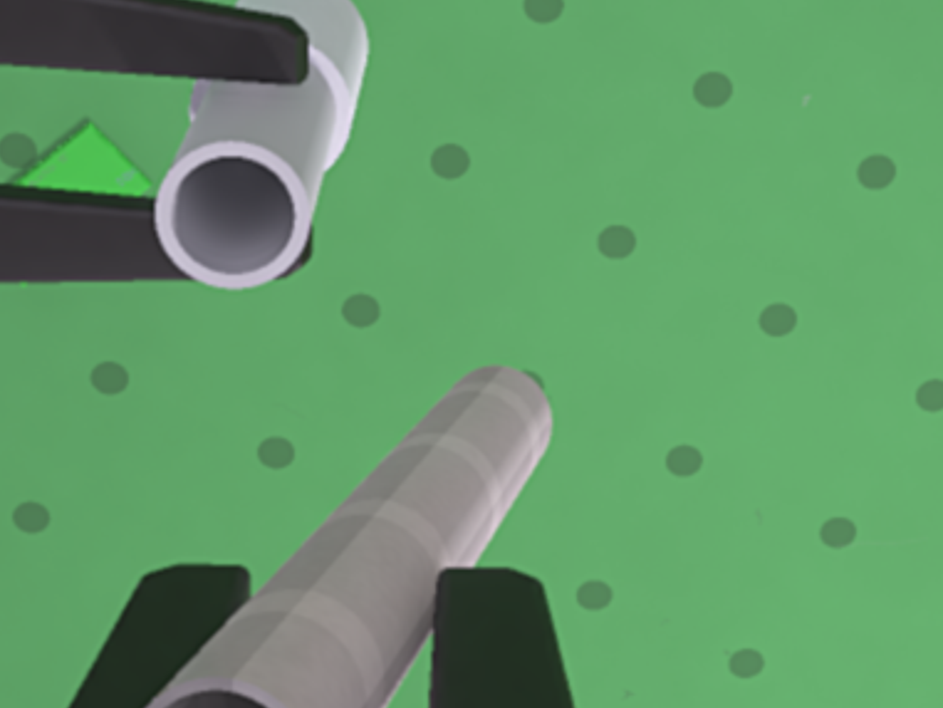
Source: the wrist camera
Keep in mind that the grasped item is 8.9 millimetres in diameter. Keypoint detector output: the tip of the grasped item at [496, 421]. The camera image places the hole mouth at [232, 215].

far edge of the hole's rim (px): [223, 273]
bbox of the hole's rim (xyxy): [170, 156, 294, 274]
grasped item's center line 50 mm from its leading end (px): [362, 595]
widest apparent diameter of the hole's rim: 125 px
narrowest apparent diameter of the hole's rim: 118 px
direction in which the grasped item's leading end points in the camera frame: [0.14, 0.06, 0.99]
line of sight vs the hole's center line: 21°
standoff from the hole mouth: 22 mm
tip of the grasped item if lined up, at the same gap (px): [197, 313]
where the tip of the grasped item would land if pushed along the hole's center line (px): [497, 312]
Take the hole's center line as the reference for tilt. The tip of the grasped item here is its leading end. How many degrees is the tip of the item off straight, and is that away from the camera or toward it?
12°, away from the camera
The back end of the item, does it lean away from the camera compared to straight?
No
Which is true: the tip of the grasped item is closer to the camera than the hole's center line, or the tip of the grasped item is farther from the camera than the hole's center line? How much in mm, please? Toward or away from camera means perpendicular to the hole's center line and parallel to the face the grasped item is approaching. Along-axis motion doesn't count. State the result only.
farther, 5 mm
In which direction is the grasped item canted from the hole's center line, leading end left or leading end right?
right
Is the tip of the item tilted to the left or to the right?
The tip is tilted to the right.
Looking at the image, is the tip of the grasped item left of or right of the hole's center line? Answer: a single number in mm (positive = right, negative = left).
+25
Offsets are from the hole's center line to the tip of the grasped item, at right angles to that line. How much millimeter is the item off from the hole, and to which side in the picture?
25 mm to the right
